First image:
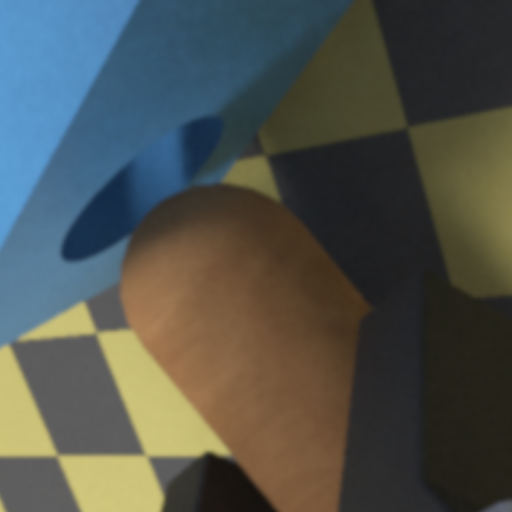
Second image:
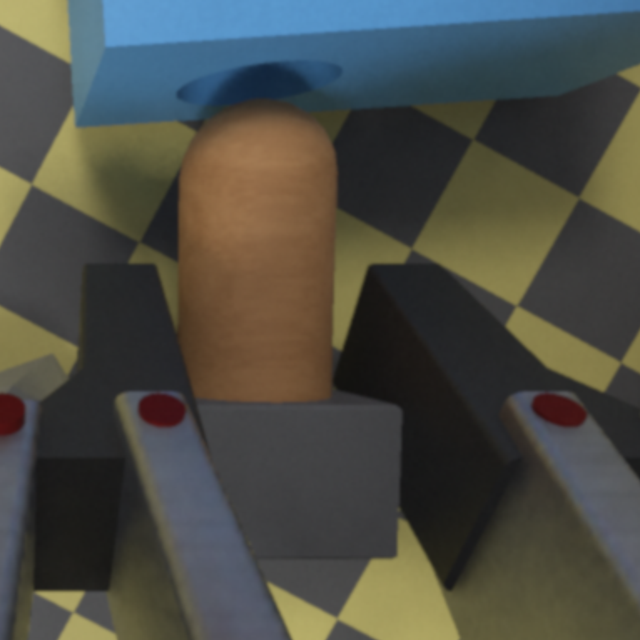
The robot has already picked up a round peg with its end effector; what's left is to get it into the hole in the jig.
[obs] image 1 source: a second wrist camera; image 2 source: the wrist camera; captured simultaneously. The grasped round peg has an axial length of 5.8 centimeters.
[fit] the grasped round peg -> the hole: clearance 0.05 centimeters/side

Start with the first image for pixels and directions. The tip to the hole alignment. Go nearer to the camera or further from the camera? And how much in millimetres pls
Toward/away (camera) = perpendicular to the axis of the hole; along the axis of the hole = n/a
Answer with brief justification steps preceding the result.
The first image: tip at [159, 207], hole at [144, 190]
The second image: tip at [257, 102], hole at [256, 85]
Let g be the gap along the axis, d the offset away from the first image's camera, and s the offset to the right in the first image
s ≈ 0.0 mm
In the first image it looks 2.2 mm out along the axis: 0.97 g + 0.26 d = 2.2
In the second image it looks 0.0 mm across the axis (right is positive): -0.88 d + 0.47 s = 0.0
Solving: g = 2.3 mm, d = 0.0 mm
=> 0.0 mm
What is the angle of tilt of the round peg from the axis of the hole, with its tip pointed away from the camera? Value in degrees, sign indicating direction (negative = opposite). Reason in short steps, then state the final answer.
If it were straight, the round peg would be seen about 76° from end-on
It's seen about 78° from end-on
Its tail end leans 78 - 76 = 2° further from the camera, so its tip points nearer to the camera
=> -2
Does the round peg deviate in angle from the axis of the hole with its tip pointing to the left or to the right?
right
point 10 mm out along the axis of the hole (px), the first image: [211, 265]
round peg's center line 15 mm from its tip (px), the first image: [255, 324]
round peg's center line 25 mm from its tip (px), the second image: [253, 290]
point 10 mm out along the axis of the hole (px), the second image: [260, 161]
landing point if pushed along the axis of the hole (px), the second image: [256, 85]
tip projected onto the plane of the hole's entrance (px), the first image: [144, 190]
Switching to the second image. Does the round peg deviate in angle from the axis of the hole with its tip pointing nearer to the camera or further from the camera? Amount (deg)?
1° further
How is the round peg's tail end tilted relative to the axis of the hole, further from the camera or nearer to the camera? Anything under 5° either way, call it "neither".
neither
